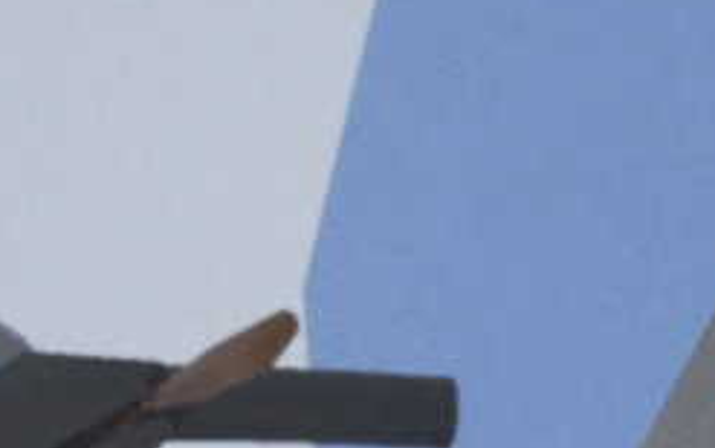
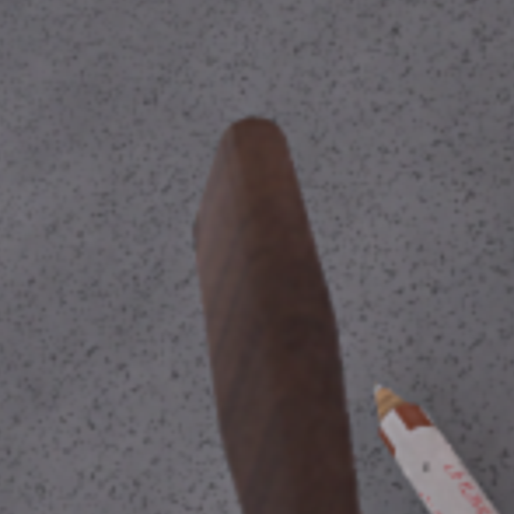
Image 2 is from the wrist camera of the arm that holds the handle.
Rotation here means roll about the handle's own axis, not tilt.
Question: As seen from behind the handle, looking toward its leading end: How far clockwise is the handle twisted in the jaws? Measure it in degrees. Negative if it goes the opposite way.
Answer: 16
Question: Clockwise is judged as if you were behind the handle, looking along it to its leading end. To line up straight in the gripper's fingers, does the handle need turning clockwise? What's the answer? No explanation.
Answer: No
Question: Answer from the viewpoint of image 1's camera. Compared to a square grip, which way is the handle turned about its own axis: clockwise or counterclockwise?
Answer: Counterclockwise
